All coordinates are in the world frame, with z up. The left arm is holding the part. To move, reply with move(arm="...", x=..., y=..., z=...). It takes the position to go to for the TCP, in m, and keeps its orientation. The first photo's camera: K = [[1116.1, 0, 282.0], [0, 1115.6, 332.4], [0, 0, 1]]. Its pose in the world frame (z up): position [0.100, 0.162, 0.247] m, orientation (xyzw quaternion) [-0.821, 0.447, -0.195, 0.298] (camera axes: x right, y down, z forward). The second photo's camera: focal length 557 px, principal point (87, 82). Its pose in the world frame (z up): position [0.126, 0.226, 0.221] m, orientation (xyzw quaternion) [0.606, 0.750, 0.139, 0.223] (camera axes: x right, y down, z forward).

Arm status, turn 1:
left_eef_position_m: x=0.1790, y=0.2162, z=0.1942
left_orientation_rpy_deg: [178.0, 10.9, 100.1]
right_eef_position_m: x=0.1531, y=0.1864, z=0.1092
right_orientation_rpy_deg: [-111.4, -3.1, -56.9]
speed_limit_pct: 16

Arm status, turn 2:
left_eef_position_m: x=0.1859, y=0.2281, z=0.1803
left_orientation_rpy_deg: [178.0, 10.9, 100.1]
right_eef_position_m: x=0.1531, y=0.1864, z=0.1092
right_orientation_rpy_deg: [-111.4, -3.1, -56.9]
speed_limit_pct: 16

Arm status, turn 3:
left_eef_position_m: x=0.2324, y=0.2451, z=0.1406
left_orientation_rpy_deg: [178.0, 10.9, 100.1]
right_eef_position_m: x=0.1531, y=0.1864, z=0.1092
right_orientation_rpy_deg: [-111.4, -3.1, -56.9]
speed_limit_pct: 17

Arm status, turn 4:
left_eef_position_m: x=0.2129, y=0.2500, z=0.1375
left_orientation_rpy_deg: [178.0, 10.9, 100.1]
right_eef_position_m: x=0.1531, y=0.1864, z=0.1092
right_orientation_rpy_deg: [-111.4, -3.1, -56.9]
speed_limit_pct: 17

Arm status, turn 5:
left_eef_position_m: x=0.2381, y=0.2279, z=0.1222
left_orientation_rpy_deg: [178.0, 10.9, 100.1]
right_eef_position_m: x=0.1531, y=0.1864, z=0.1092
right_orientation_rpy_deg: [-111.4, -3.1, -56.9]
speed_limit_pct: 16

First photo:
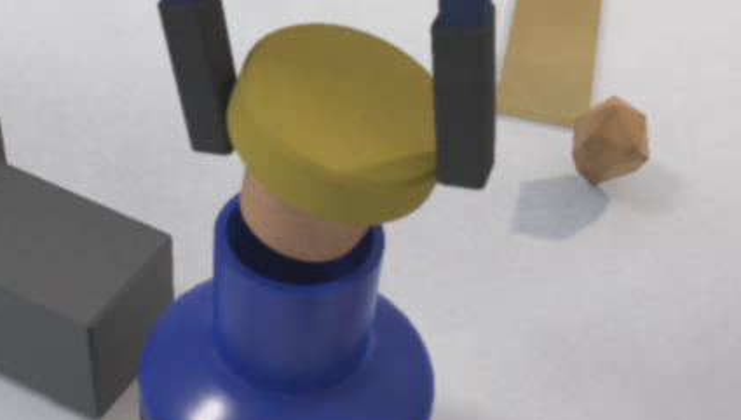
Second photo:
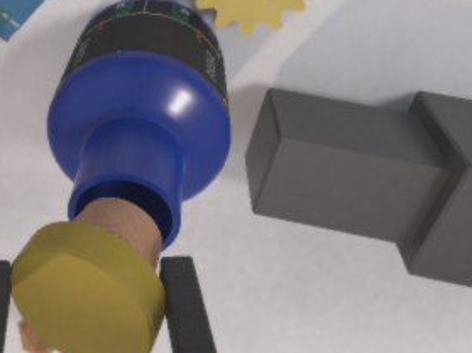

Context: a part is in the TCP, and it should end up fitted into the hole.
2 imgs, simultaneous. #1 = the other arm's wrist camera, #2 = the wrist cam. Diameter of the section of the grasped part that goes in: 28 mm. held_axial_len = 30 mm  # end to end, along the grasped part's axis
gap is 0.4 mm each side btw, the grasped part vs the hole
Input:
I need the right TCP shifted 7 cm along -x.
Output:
move(arm="right", x=0.0831, y=0.1864, z=0.1092)

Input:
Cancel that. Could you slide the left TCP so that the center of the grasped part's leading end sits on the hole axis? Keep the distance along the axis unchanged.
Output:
move(arm="left", x=0.2383, y=0.2279, z=0.1222)

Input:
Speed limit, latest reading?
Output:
16%
